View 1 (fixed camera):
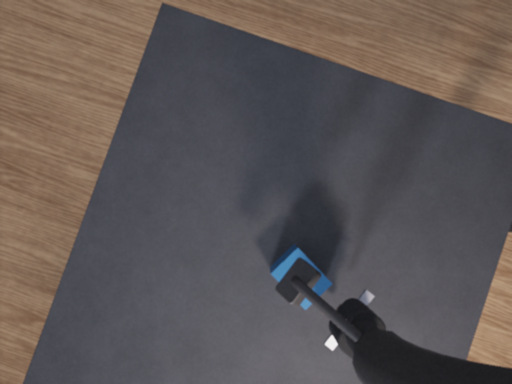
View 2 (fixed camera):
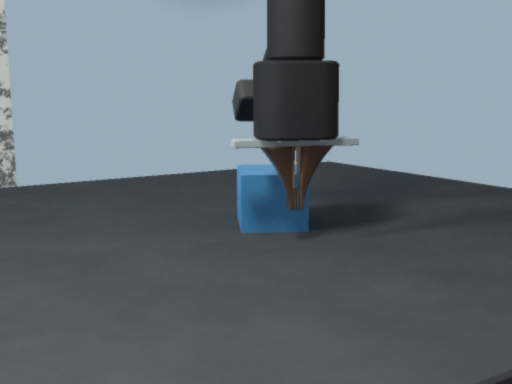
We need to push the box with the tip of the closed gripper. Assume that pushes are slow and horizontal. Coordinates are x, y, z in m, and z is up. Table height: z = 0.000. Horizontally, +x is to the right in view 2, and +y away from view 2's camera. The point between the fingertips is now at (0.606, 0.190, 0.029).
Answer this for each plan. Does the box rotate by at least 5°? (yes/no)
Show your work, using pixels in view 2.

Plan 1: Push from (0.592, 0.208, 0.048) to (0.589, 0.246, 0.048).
Center of mass: (270, 196)
Path: (277, 183) to (273, 177)
The line of the push goes through the center of mass.
That leaves almost no lever to turn it.
Answer: no
